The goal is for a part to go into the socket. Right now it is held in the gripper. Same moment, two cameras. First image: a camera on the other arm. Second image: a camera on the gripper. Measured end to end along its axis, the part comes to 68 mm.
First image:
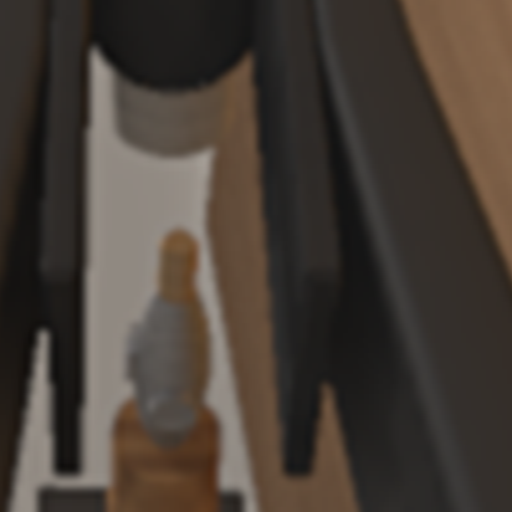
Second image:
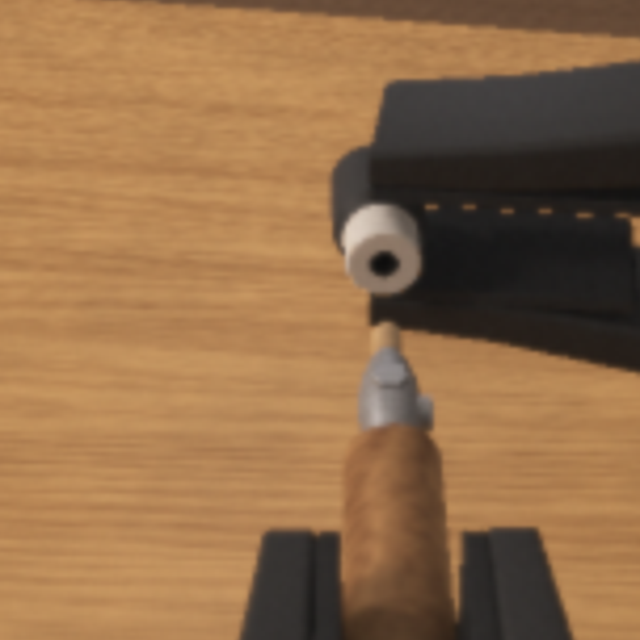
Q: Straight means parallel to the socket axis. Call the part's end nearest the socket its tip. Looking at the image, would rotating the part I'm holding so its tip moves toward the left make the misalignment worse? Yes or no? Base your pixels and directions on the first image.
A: No
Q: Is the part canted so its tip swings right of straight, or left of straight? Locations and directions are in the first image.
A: Right
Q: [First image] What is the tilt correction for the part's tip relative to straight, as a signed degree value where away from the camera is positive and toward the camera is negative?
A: +2°
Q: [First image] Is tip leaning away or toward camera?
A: toward
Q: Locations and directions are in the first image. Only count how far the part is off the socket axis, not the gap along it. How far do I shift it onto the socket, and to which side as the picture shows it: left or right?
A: 1.0 mm to the left
